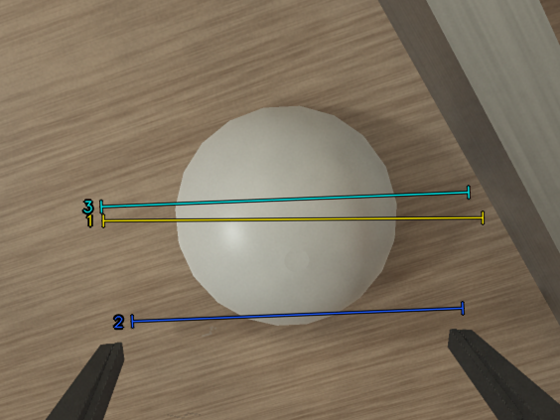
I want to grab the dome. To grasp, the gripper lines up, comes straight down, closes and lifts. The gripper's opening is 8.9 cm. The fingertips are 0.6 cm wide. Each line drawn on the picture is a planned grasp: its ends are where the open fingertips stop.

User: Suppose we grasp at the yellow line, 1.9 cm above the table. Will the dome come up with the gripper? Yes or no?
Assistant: No
